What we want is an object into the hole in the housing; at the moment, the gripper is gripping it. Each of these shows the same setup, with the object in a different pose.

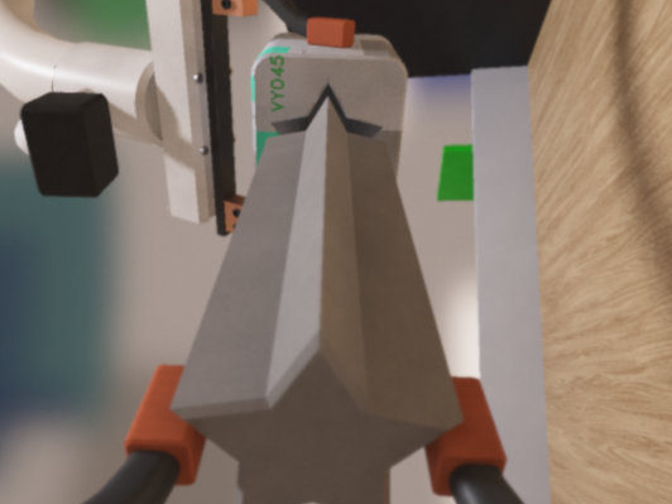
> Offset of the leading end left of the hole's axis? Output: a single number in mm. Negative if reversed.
0.0
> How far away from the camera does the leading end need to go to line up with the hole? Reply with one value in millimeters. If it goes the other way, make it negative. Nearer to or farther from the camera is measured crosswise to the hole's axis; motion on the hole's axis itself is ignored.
0.0
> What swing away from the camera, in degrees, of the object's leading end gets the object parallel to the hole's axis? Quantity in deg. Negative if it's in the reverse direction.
0
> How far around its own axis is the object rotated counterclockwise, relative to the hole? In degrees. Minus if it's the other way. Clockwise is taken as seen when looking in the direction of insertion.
0
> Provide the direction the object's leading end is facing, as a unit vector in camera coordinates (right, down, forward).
[0.03, -0.49, 0.87]

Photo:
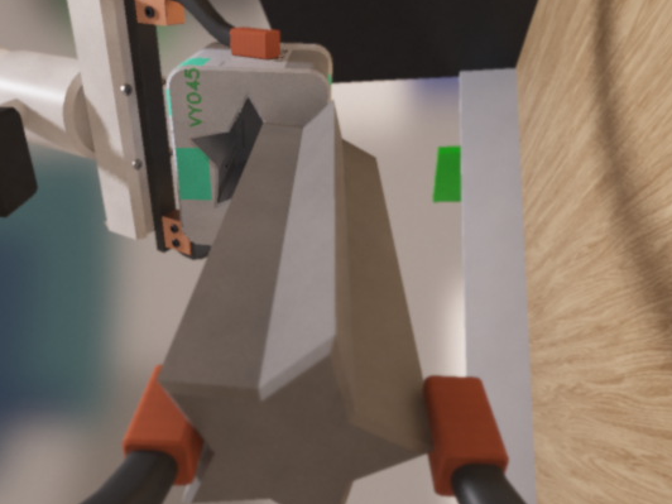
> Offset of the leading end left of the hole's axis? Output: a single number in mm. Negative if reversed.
-23.1
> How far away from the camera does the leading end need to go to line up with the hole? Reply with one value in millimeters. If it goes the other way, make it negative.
8.5
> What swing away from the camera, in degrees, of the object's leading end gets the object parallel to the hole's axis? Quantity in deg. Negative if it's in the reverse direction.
0
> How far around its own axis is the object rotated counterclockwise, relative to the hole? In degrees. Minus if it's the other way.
-16
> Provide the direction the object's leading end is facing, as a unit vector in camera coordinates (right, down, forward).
[0.03, -0.49, 0.87]
